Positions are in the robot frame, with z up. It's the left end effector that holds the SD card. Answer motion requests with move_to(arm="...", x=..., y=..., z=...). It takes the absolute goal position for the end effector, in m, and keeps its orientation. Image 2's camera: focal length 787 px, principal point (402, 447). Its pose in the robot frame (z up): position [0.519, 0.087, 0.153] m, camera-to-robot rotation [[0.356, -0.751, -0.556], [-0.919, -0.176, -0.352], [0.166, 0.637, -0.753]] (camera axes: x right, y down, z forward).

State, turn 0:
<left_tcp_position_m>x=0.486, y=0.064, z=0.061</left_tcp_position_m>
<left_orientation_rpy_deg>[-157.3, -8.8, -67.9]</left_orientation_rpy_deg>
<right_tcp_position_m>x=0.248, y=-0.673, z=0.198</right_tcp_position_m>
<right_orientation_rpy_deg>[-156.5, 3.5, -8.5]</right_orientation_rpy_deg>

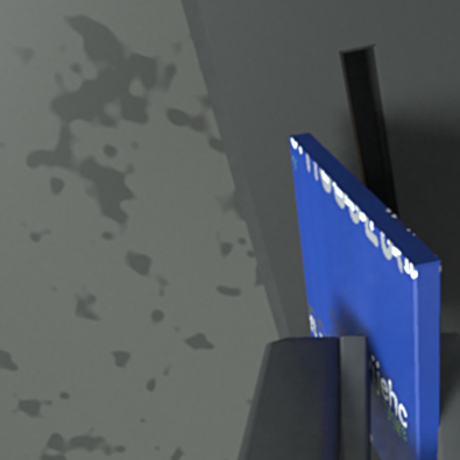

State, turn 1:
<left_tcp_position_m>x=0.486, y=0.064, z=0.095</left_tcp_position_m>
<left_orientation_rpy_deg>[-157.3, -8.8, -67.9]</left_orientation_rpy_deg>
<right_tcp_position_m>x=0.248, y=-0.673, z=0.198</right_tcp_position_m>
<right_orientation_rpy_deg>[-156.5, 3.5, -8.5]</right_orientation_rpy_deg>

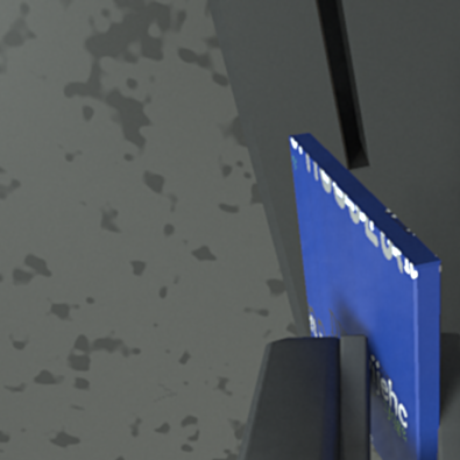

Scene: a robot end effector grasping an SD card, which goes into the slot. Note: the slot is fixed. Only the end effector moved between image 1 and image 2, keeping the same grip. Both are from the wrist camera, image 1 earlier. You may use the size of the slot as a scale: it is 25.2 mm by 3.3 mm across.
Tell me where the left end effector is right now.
x=0.486, y=0.064, z=0.095

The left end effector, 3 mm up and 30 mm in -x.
move_to(arm="left", x=0.456, y=0.064, z=0.098)
